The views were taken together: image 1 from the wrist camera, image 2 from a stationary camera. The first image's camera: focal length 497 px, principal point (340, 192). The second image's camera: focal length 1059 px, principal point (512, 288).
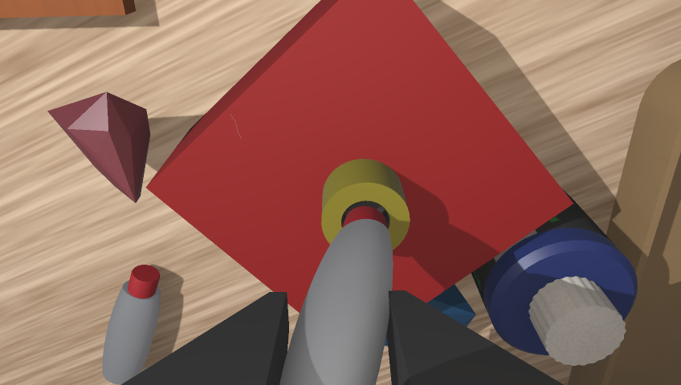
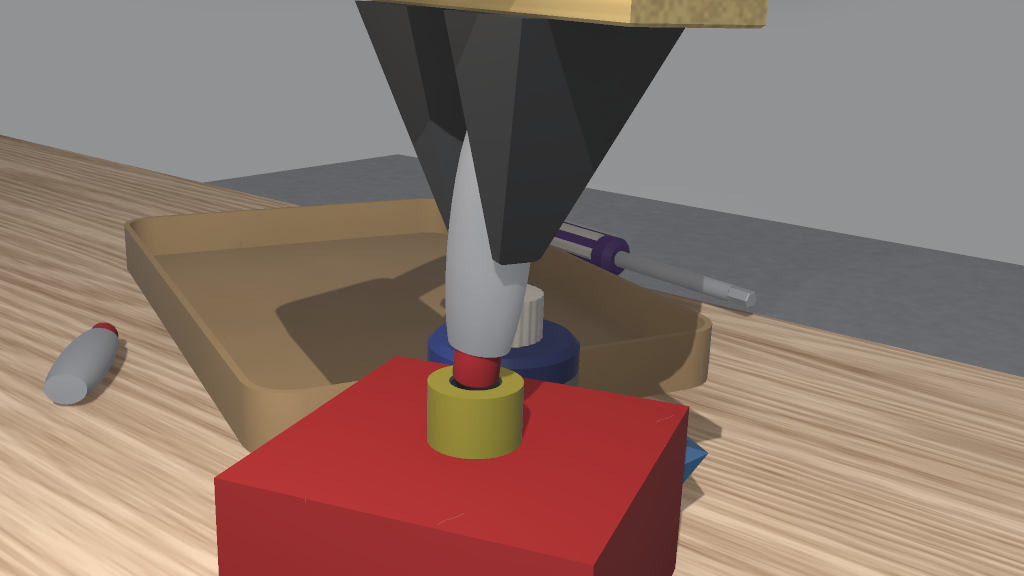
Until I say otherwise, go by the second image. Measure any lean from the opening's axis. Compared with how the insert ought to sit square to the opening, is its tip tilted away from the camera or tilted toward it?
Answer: Away from the camera

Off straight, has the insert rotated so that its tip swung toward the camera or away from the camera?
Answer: Away from the camera

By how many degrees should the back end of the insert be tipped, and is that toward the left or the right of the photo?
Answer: 4°, toward the left.

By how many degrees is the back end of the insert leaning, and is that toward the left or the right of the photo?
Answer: 4°, toward the right.
